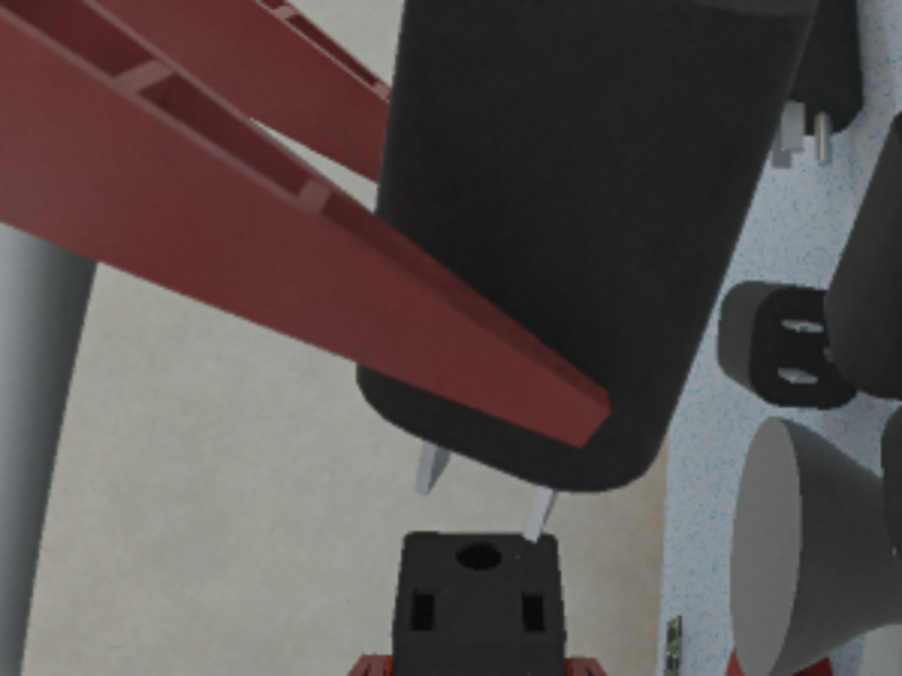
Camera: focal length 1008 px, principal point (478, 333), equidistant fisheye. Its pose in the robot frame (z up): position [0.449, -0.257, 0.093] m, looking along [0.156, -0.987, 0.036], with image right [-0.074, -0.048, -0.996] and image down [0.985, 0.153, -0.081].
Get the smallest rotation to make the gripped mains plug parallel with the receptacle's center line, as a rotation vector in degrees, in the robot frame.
[3, 10, 14]
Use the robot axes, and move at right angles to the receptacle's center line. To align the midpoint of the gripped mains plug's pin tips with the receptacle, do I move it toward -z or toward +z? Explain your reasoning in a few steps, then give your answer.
Move to the right ≈ -2.2 mm, along [-0.06, -0.03, -1.00]
Move away from the viewer ≈ -1.6 mm, along [-0.24, -0.97, 0.04]
z: -2.2 × -1.0 + -1.6 × 0.04 = 2.1 mm
Answer: +z
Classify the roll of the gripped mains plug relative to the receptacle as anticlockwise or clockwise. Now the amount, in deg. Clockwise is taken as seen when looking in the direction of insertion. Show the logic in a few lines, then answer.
Across its tip, its midline runs from (443, 448) to (559, 495)
Matched to the receptacle, that would run from (438, 462) to (562, 480)
So it's rolled about 20° clockwise
Answer: 20° clockwise
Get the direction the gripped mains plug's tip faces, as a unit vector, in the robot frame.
[0.88, -0.46, 0.12]
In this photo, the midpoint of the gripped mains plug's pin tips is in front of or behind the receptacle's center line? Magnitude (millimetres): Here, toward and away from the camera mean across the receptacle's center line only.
1.6 mm behind
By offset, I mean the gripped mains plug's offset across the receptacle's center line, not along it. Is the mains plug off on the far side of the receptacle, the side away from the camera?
Yes
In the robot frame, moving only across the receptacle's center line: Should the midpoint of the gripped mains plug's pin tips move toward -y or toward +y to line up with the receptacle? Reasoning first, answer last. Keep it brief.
Move to the right ≈ -2.2 mm, along [-0.06, -0.03, -1.00]
Move away from the viewer ≈ -1.6 mm, along [-0.24, -0.97, 0.04]
y: -2.2 × -0.03 + -1.6 × -0.97 = 1.6 mm
Answer: +y
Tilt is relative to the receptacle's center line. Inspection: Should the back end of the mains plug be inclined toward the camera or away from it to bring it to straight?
The back end should be inclined 14° away from the camera.
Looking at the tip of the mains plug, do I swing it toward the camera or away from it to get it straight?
Toward
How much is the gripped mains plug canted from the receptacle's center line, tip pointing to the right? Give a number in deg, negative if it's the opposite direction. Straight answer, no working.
-9
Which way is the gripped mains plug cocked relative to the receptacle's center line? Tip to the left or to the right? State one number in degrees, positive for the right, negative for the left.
-9
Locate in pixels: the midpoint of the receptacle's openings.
(479, 583)
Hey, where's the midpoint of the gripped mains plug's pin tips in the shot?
(500, 471)
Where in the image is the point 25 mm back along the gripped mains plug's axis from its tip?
(547, 291)
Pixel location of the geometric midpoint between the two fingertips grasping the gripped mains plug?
(574, 324)
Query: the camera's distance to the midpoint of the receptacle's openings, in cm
12.0 cm
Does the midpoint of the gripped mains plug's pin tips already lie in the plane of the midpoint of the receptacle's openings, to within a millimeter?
No
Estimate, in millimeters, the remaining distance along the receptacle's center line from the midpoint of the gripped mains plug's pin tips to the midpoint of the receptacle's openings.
14.6 mm
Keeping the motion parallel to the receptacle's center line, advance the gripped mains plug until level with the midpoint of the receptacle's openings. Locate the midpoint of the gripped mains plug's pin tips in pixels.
(498, 576)
